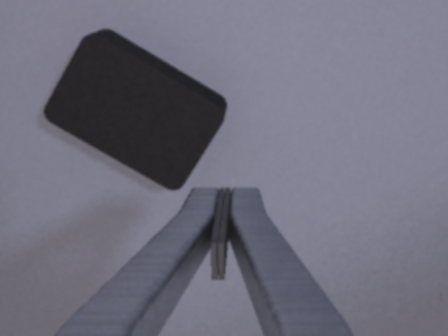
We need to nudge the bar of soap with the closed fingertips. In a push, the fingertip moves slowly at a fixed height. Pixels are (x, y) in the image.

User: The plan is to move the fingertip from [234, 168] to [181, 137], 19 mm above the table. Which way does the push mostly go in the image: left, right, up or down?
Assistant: left

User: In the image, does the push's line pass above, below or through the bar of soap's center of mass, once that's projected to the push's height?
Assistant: Through it

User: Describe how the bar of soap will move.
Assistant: It slides along with almost no turn.
